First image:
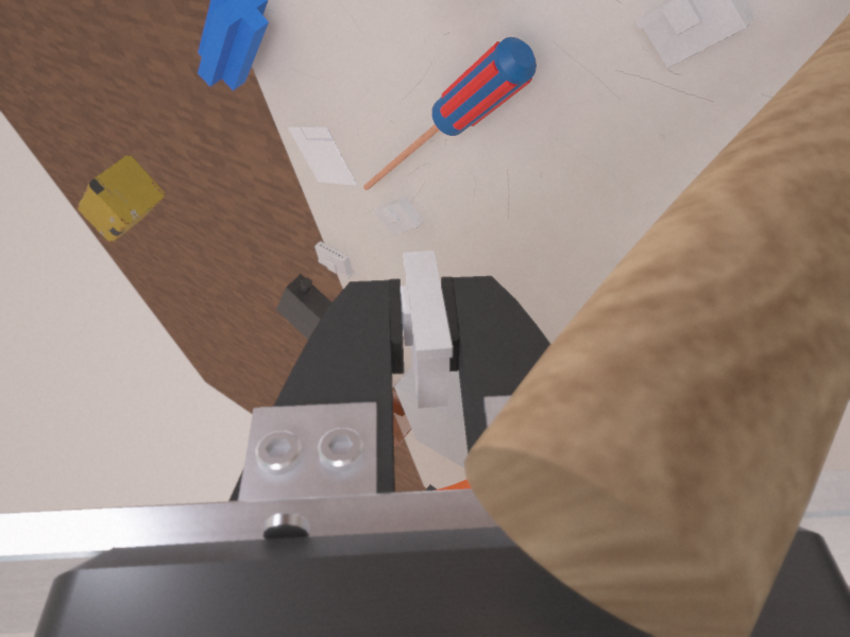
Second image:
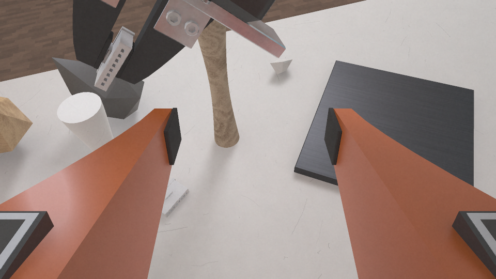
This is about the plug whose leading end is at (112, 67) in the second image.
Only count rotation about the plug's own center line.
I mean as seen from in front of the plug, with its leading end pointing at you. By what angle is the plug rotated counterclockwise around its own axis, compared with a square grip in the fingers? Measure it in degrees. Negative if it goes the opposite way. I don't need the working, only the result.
-2.9
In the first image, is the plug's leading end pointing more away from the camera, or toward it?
away
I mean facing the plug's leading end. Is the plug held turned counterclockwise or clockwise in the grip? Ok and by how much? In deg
2.9 degrees clockwise
